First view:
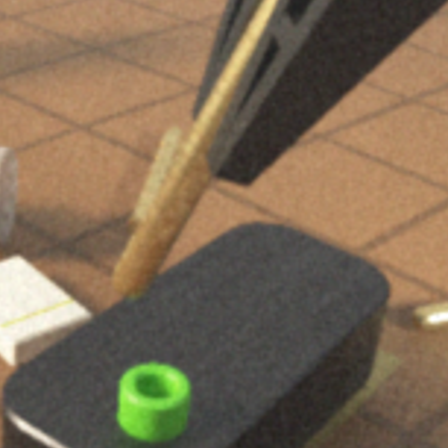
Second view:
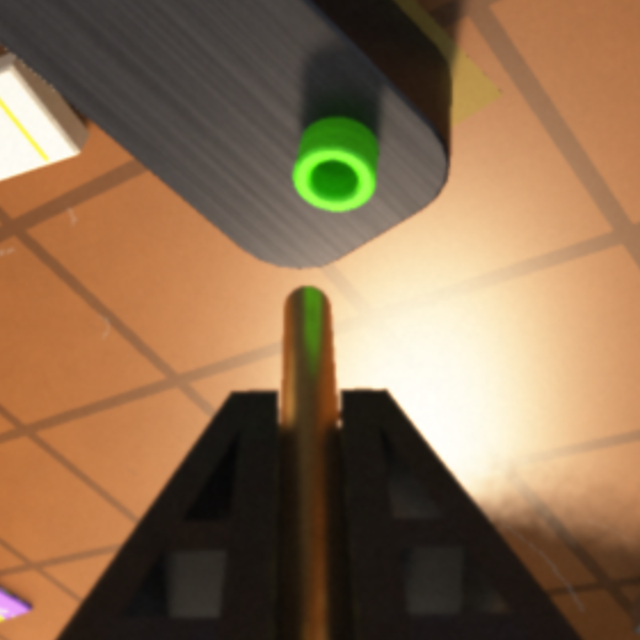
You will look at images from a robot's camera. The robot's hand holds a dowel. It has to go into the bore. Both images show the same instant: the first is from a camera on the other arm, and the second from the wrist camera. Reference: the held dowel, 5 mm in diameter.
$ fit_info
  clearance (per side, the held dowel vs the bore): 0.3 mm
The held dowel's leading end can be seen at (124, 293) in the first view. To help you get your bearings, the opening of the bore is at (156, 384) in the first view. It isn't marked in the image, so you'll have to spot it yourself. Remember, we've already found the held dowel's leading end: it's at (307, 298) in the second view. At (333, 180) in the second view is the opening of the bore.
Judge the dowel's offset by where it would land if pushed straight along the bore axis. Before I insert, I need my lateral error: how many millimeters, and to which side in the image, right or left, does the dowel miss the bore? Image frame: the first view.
5.3 mm, left
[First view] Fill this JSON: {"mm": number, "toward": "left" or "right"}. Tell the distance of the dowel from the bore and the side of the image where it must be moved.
{"mm": 5.3, "toward": "right"}
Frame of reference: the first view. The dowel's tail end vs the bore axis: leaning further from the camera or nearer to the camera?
nearer
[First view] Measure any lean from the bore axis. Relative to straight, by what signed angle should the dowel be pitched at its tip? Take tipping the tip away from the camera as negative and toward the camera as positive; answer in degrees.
+4°
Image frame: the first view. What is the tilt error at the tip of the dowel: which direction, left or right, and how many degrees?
Left, 19°
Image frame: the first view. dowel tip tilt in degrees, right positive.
-19
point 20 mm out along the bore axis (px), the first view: (169, 258)
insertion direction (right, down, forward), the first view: [-0.16, 0.82, 0.56]
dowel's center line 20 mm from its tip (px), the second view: (309, 403)
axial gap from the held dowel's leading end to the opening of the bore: 14.0 mm
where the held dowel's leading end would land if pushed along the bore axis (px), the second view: (322, 213)
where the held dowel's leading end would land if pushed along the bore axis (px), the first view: (117, 379)
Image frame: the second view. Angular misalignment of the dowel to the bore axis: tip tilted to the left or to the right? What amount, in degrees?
5 deg left
